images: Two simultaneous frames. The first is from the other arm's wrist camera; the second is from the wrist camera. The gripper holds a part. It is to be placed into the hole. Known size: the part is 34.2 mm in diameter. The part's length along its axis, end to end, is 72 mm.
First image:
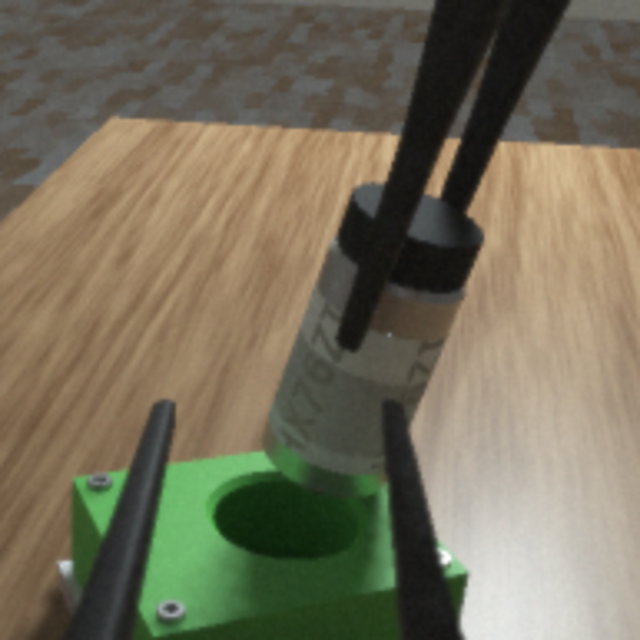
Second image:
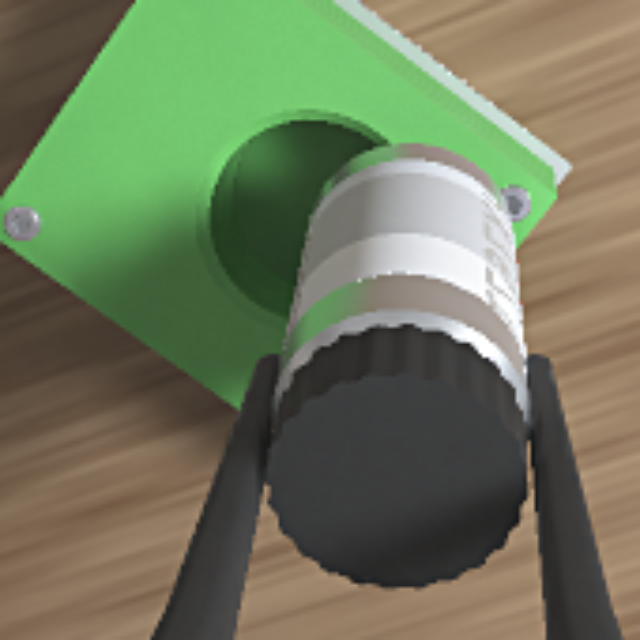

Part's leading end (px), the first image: [322, 461]
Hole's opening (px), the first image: [287, 512]
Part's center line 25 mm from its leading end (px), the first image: [353, 381]
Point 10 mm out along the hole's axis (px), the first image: [290, 477]
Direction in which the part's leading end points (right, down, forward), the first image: [-0.31, 0.85, 0.43]
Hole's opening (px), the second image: [310, 225]
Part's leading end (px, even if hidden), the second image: [411, 232]
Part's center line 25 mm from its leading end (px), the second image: [407, 303]
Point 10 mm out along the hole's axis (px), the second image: [302, 238]
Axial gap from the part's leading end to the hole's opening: 6.0 mm
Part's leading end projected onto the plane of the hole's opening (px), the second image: [414, 225]
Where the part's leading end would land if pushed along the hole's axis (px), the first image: [320, 481]
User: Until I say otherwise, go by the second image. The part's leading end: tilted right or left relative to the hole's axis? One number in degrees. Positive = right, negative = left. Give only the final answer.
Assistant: -2
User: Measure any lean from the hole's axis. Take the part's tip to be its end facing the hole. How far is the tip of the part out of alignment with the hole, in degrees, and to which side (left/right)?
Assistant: 2 degrees, left
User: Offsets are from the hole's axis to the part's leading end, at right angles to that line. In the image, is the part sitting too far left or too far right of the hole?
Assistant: Right
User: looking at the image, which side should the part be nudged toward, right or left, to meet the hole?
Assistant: left
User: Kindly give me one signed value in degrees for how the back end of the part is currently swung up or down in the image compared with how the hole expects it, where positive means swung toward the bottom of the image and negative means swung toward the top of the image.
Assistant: +13°
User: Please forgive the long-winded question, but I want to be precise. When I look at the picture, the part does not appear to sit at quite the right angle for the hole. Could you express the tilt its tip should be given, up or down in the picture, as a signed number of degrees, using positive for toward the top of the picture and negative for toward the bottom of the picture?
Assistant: -13°
